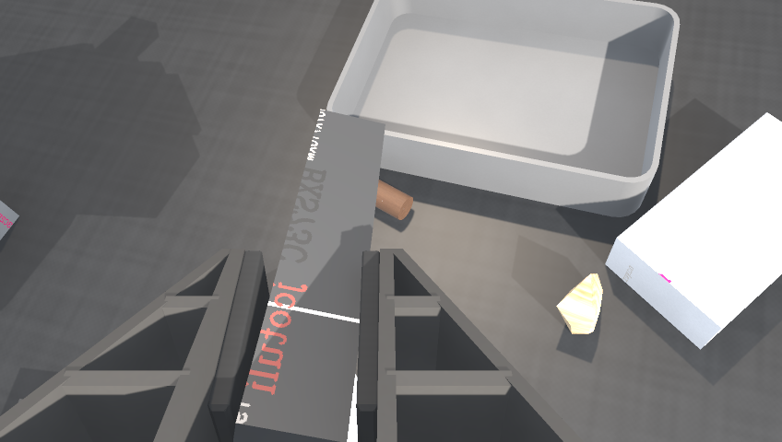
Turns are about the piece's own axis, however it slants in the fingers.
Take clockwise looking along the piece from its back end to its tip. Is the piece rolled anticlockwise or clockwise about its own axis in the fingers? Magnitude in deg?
13° clockwise
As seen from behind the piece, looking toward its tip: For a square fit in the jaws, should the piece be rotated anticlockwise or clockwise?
Anticlockwise
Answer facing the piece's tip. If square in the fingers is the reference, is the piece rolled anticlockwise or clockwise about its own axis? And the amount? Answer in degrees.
13° anticlockwise
